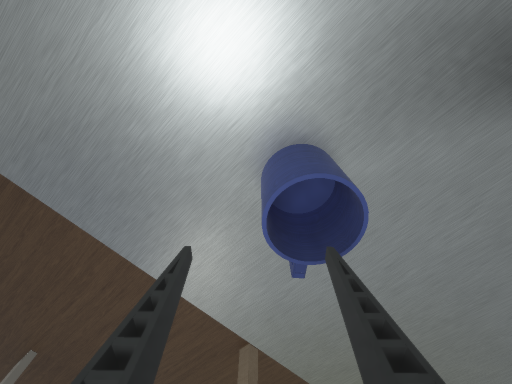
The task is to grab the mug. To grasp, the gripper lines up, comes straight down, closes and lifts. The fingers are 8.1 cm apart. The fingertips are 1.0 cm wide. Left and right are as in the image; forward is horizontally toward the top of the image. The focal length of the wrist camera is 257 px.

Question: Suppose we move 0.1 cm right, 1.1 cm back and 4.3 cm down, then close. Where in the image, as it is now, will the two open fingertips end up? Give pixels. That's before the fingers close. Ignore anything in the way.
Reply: (208, 228) and (312, 229)

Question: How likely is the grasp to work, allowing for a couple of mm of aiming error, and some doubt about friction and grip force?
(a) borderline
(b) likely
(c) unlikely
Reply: a
